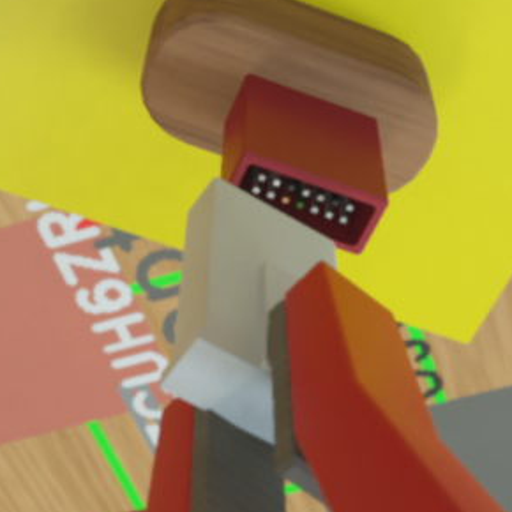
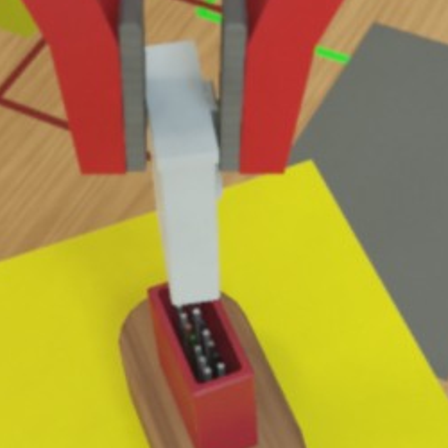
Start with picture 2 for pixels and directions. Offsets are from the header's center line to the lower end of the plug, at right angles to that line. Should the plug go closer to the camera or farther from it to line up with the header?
Closer
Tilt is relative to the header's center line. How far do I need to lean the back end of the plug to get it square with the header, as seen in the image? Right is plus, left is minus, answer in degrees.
-2°
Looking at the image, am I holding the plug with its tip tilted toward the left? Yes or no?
Yes
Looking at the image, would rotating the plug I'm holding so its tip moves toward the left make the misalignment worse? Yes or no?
Yes
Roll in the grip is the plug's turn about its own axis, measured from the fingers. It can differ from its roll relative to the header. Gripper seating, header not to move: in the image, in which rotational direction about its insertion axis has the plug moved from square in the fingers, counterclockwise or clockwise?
Counterclockwise
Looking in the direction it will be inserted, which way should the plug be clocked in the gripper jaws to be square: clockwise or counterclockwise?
Clockwise
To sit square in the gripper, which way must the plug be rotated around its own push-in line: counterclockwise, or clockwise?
It must be rotated clockwise, by 8 degrees.
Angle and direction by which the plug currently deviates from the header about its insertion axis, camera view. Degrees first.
12° clockwise
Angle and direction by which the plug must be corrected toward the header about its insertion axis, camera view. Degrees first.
12° counterclockwise
